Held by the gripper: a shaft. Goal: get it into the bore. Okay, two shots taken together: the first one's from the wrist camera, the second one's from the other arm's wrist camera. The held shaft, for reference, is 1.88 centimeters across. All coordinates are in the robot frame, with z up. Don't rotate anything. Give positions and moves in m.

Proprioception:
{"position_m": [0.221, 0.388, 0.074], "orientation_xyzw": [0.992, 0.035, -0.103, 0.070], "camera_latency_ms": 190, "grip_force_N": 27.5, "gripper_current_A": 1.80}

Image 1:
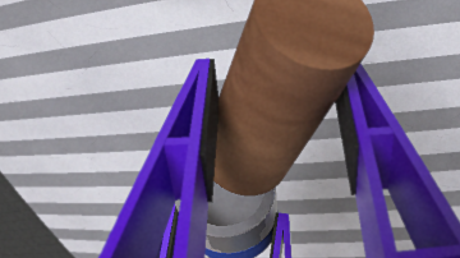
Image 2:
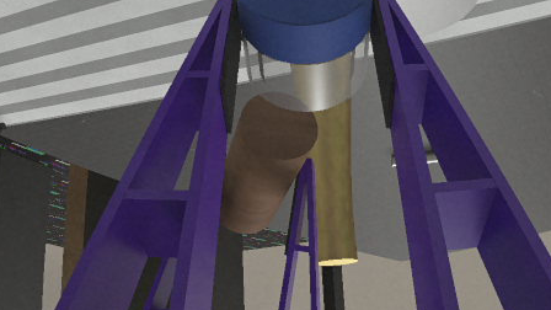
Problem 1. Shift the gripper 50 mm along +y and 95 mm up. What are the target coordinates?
[0.221, 0.438, 0.169]
